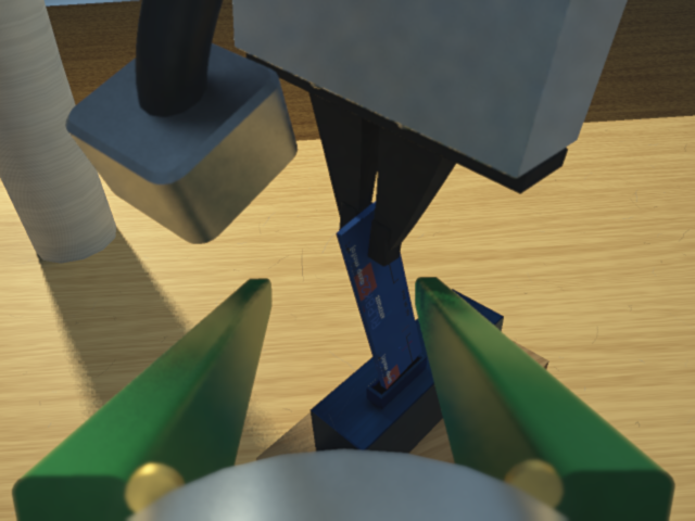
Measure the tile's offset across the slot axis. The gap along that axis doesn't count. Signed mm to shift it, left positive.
2.0 mm
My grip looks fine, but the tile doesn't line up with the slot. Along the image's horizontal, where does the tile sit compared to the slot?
To the right of it.
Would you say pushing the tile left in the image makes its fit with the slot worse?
No
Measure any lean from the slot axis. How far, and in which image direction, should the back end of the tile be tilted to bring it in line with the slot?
10° to the right
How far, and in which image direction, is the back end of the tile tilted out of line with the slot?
10° to the left
